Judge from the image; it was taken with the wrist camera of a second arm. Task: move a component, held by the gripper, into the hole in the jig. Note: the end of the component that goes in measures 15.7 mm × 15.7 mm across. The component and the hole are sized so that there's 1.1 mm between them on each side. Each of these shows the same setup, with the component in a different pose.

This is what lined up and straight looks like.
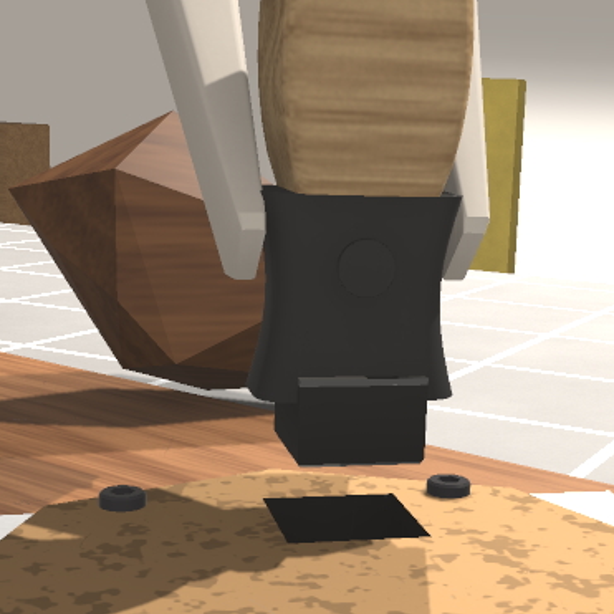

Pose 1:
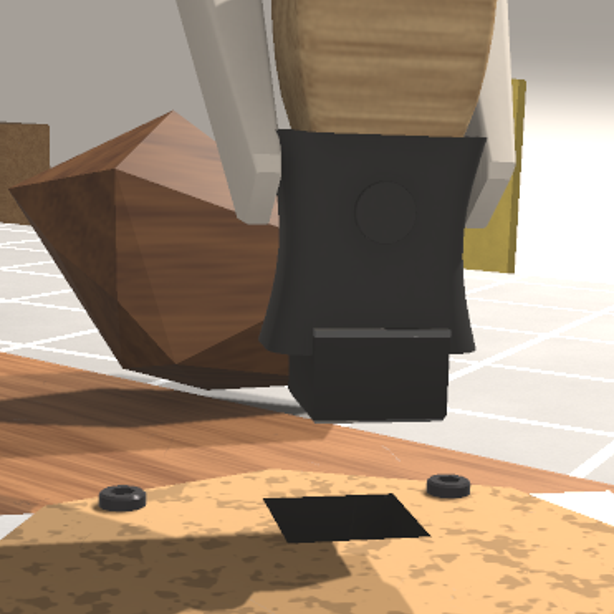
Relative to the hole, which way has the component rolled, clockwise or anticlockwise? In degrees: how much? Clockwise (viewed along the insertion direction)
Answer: clockwise, 1 degree

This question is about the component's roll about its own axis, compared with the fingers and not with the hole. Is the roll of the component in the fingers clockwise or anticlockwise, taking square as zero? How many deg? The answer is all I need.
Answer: clockwise, 1 degree

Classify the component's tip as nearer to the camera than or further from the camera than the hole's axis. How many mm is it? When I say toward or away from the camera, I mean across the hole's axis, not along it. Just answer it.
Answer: nearer, 7 mm

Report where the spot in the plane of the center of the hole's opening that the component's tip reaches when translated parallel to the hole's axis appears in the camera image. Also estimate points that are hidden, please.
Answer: (359, 535)

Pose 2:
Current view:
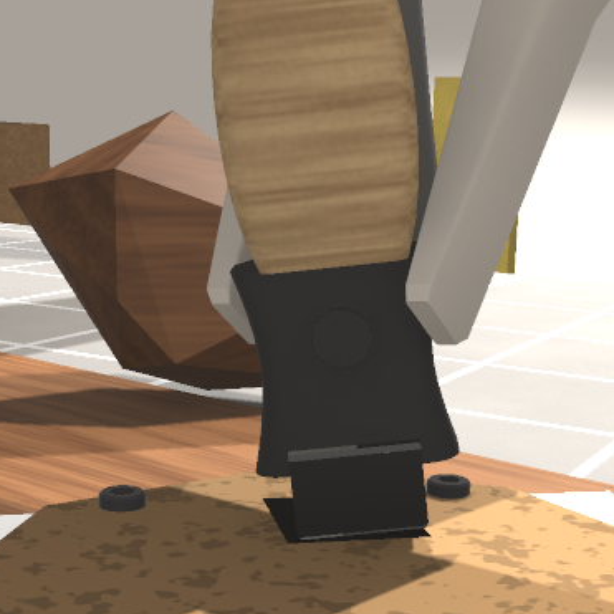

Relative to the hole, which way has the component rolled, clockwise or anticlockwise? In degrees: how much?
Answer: clockwise, 15 degrees

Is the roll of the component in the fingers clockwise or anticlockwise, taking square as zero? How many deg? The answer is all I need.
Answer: anticlockwise, 27 degrees

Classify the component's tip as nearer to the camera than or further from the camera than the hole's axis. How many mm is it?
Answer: nearer, 2 mm

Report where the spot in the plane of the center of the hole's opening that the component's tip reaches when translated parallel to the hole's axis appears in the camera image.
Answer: (364, 523)

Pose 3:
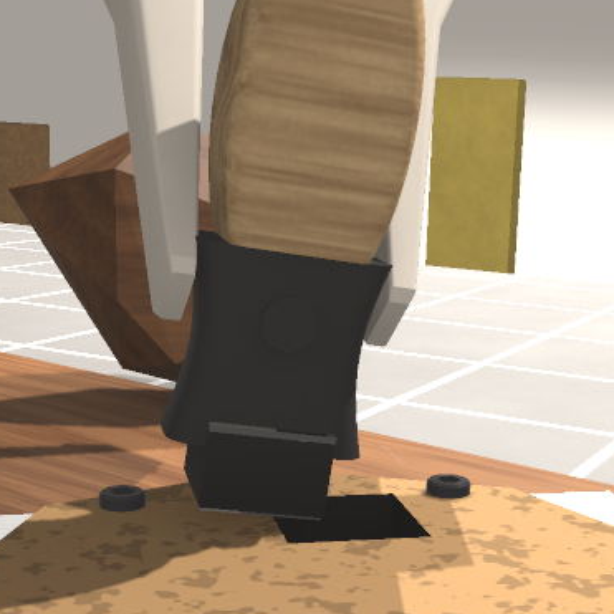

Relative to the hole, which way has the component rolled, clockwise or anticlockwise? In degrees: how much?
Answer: 0 degrees

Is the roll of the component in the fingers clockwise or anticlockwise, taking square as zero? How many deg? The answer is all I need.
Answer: 0 degrees

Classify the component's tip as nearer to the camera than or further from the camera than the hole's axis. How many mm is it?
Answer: further, 2 mm

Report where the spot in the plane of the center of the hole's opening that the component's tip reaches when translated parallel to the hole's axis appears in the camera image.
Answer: (250, 509)

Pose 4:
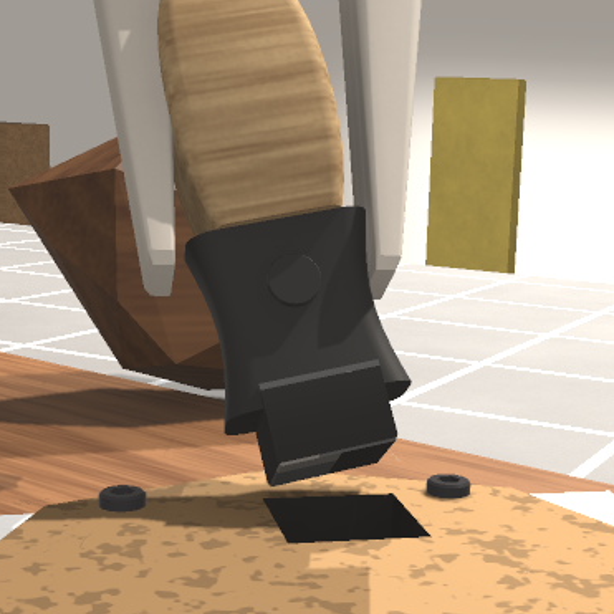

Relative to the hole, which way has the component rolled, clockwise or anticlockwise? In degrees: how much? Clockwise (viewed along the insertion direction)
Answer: clockwise, 3 degrees

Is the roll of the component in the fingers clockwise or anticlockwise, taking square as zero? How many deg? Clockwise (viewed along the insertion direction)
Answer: clockwise, 3 degrees

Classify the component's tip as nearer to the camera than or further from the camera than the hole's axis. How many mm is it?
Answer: further, 6 mm

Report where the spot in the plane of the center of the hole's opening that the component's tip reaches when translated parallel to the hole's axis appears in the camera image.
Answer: (330, 502)

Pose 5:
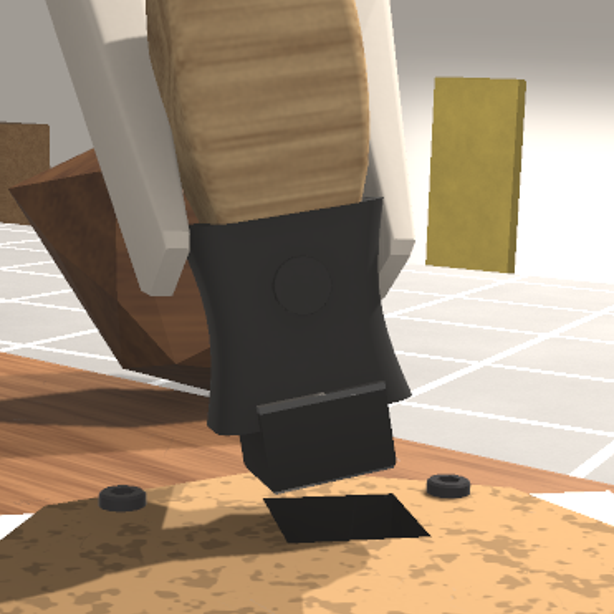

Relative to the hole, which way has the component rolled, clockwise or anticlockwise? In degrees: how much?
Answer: anticlockwise, 4 degrees

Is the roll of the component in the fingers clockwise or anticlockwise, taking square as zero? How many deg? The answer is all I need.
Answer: clockwise, 5 degrees

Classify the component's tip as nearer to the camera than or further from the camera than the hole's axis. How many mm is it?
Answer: nearer, 1 mm

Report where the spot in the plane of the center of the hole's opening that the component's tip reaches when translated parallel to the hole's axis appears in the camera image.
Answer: (317, 518)

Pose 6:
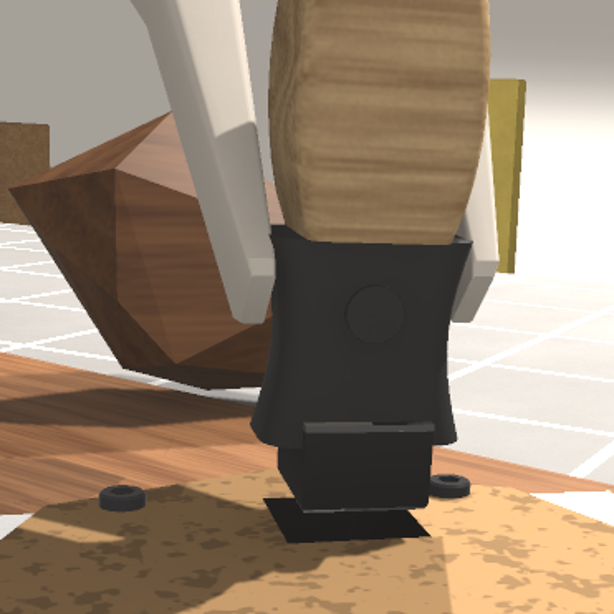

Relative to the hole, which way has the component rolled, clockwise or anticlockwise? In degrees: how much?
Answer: 0 degrees

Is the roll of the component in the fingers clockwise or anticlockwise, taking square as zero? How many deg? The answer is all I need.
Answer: 0 degrees

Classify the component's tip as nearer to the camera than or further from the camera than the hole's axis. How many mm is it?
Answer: nearer, 2 mm

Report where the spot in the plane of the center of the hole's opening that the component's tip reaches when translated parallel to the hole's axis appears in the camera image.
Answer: (348, 521)

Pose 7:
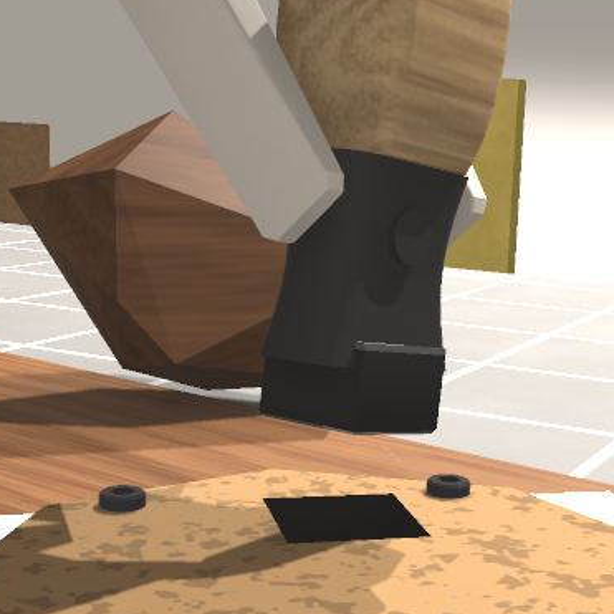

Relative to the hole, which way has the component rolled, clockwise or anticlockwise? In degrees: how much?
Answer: anticlockwise, 35 degrees

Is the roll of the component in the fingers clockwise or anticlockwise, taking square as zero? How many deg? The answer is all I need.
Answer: anticlockwise, 2 degrees

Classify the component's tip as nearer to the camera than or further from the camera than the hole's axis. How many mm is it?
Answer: nearer, 2 mm

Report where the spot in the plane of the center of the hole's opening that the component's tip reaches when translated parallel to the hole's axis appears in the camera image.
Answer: (344, 521)
